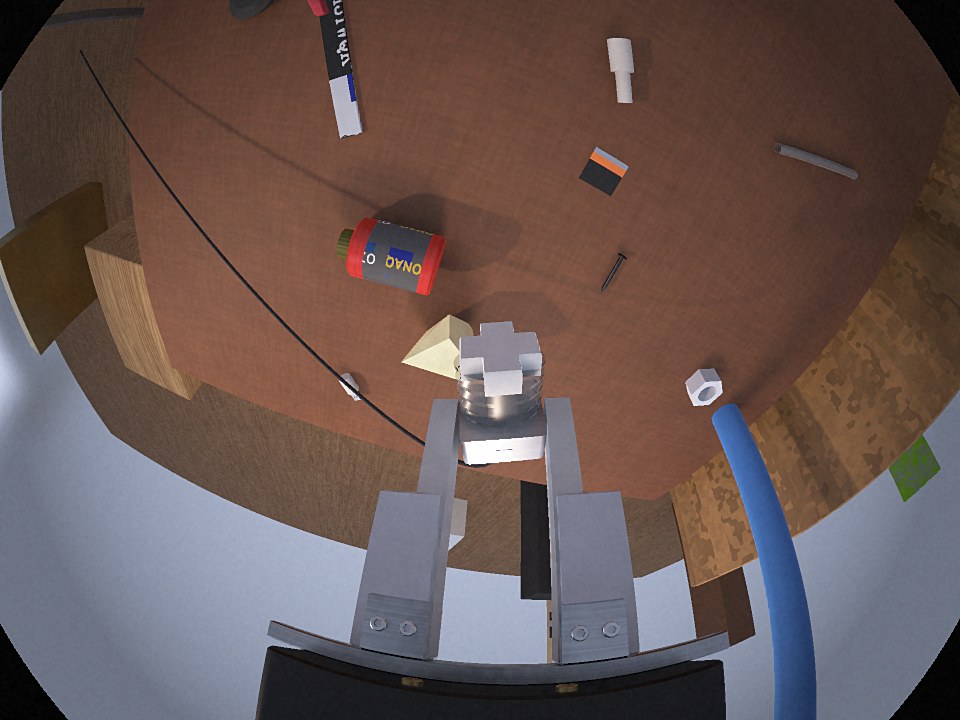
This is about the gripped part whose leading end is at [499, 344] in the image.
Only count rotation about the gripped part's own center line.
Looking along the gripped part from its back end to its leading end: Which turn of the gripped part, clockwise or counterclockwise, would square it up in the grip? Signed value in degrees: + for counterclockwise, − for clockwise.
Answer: 6
